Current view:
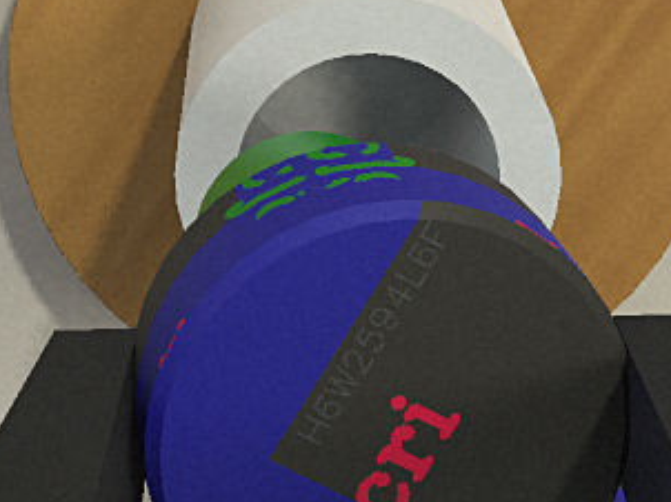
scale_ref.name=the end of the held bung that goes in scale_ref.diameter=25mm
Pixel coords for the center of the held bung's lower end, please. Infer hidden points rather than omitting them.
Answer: [304, 237]

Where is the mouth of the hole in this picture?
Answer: [367, 178]

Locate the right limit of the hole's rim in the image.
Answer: [499, 166]

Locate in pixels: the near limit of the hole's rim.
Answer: [355, 54]

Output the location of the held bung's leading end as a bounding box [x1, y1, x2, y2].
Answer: [194, 131, 413, 341]

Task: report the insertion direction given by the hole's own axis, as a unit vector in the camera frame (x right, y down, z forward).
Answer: [0.02, -0.24, 0.97]

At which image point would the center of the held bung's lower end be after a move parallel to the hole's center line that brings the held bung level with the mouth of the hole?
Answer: [301, 179]

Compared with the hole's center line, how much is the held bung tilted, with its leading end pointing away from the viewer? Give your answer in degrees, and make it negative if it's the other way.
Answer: 1

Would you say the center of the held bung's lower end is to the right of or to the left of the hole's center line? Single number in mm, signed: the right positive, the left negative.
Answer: -6

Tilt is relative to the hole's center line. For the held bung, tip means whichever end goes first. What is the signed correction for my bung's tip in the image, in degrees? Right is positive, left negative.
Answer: 9°

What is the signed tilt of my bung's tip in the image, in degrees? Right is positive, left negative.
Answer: -9°
